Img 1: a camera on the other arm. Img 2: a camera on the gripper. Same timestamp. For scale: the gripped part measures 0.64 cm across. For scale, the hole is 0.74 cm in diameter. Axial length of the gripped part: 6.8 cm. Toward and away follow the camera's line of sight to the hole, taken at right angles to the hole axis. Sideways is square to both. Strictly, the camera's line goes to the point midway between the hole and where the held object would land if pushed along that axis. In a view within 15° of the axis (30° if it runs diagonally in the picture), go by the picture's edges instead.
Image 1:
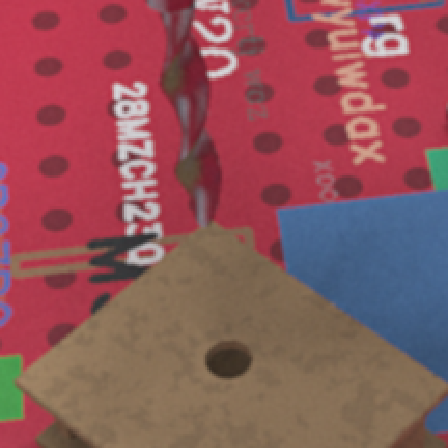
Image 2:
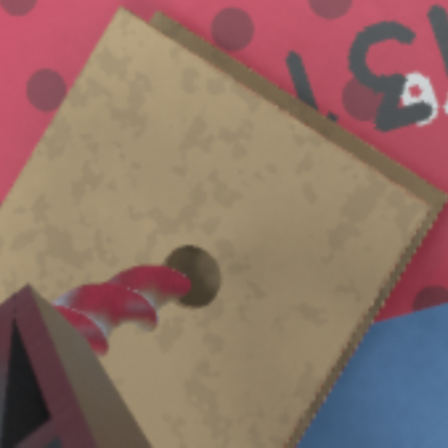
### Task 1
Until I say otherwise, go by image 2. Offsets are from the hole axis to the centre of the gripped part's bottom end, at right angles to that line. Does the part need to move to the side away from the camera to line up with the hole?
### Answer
Yes
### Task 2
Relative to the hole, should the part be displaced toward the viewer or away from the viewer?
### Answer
Away from the viewer
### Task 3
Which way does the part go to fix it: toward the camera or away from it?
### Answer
Away from the camera, 5.0 mm.
